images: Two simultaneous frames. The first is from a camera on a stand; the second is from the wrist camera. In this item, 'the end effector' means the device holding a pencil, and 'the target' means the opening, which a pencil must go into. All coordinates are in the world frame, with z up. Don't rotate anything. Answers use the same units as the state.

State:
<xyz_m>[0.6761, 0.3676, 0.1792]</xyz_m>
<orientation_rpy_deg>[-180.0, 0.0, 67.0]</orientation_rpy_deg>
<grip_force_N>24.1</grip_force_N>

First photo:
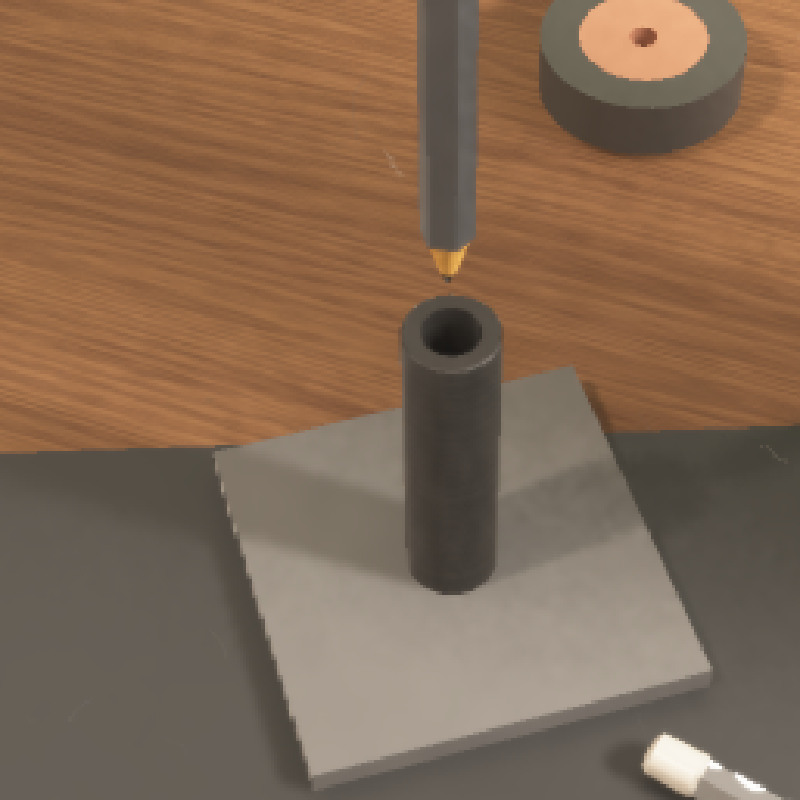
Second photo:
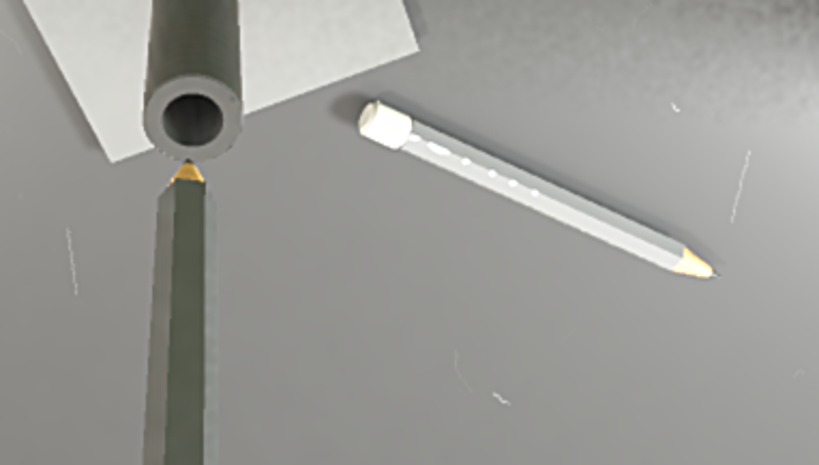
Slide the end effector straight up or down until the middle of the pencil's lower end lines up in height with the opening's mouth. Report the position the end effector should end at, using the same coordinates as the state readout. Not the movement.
[0.6761, 0.3676, 0.1660]
